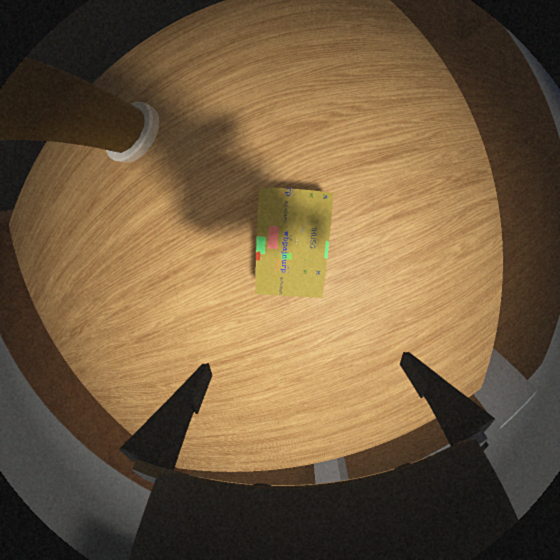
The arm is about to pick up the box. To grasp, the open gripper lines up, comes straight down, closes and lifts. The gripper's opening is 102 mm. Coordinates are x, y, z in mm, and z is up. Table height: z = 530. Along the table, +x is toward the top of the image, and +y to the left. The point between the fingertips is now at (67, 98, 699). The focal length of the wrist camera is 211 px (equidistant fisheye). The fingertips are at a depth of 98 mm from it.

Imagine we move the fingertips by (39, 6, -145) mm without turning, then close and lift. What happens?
It's held firmly, and lifts cleanly.

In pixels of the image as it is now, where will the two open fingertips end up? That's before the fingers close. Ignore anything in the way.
(243, 245) and (336, 242)

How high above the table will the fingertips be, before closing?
23 mm

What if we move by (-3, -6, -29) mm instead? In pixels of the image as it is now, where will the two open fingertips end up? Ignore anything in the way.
(233, 342) and (388, 333)

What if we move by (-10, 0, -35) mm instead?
(227, 346) and (375, 339)

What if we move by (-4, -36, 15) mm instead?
(278, 400) and (457, 369)

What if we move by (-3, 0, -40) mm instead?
(228, 333) and (374, 326)

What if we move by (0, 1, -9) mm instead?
(213, 358) and (393, 349)

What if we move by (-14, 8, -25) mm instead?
(213, 359) and (368, 353)

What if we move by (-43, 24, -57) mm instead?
(211, 359) and (331, 357)

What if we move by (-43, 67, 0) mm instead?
(140, 397) and (277, 415)
